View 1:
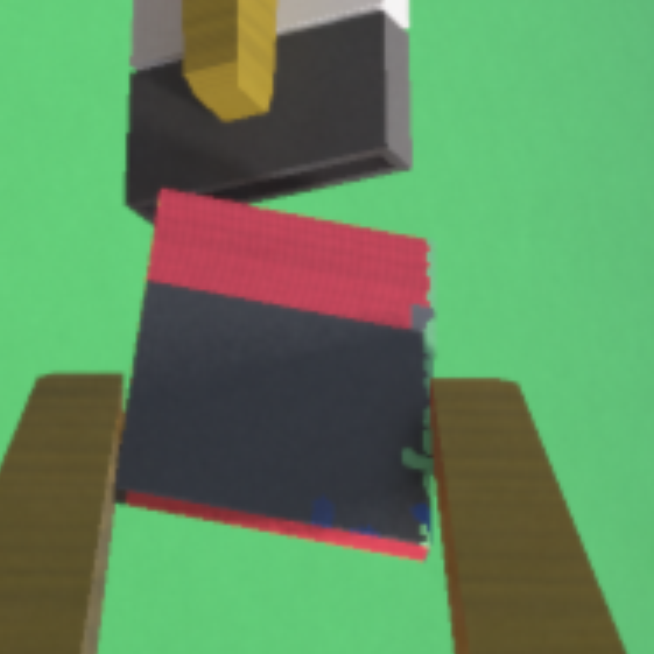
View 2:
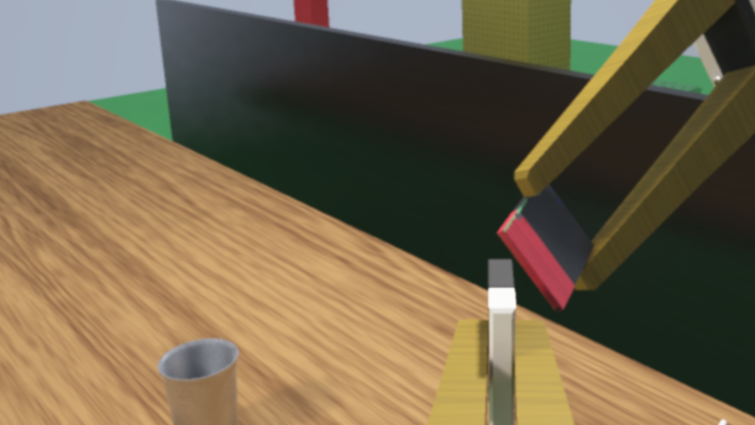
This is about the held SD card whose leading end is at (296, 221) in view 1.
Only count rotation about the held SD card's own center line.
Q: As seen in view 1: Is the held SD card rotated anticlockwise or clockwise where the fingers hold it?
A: clockwise

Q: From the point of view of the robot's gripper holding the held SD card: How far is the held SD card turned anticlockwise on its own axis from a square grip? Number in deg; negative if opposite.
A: -10

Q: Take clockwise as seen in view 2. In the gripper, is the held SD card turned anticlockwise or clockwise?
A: anticlockwise

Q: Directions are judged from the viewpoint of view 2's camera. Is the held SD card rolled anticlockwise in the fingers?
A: yes

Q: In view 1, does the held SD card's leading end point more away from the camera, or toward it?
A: away
